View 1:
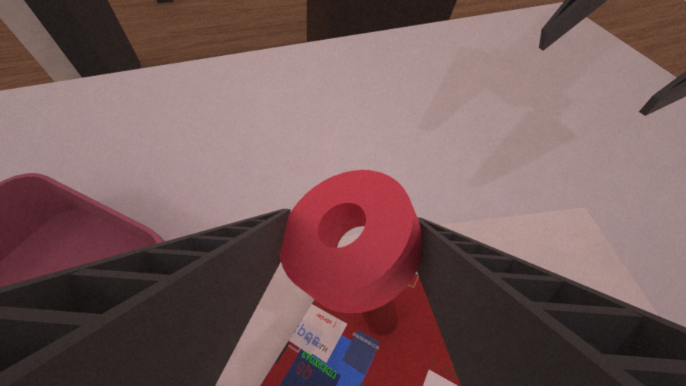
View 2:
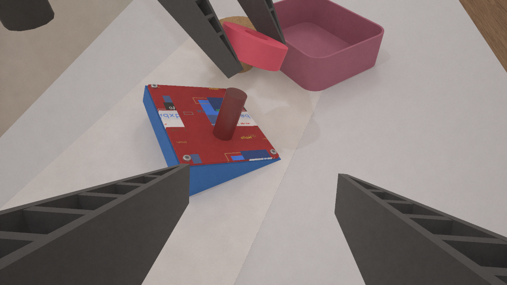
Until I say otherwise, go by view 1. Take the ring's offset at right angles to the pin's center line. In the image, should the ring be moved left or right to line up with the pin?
Left
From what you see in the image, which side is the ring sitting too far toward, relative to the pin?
The right
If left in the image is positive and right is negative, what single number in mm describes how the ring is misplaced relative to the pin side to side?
-1.6 mm
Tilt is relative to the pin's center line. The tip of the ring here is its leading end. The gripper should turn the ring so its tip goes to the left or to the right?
So the tip goes to the left.
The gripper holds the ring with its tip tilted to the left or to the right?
The tip is tilted to the right.
